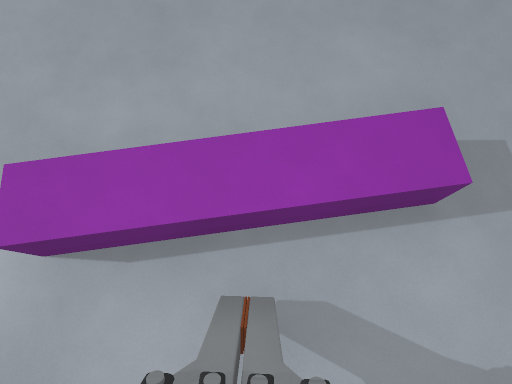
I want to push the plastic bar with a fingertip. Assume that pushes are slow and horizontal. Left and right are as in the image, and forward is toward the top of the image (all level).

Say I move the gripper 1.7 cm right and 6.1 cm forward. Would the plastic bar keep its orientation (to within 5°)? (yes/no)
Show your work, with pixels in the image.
The push goes from (247, 308) to (285, 170).
In the image, it goes mostly up.
The center of mass is at (233, 185).
The push's line passes right of the center of mass.
Pushing up, right of the center of mass, turns it counterclockwise.
Answer: no
